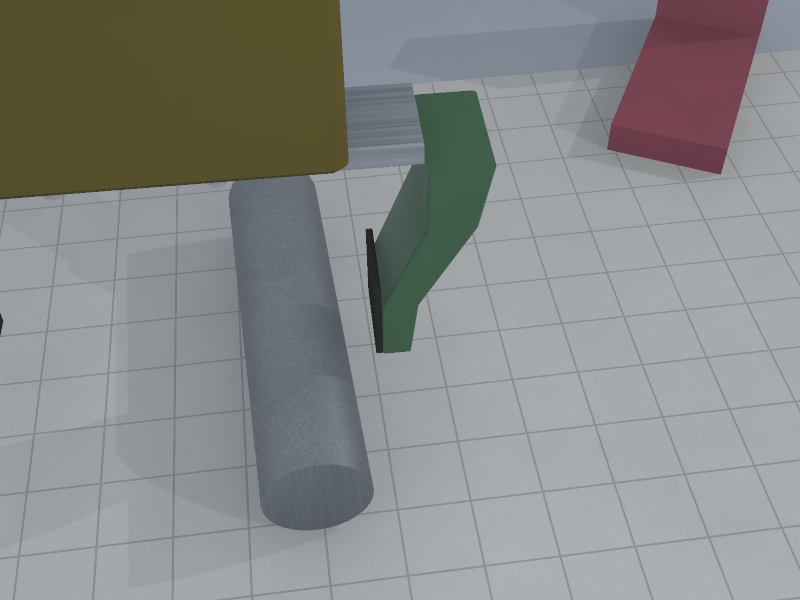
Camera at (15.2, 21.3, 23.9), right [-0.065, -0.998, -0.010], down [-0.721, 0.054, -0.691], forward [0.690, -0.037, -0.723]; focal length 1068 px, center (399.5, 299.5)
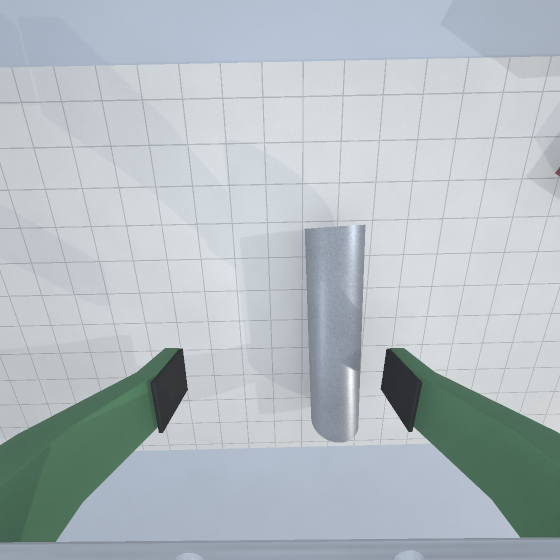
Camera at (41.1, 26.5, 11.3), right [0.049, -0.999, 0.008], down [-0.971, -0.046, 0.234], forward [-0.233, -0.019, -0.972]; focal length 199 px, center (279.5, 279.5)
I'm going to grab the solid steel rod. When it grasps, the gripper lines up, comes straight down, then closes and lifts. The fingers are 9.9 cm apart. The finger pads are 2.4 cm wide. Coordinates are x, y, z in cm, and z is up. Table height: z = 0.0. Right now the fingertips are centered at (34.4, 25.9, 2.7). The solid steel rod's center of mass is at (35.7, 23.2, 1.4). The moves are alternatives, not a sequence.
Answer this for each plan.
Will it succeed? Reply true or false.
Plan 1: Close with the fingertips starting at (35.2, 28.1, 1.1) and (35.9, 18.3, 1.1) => true
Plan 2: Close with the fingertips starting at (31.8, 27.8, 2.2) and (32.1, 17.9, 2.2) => false
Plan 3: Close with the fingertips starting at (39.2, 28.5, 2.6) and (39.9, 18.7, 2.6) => false
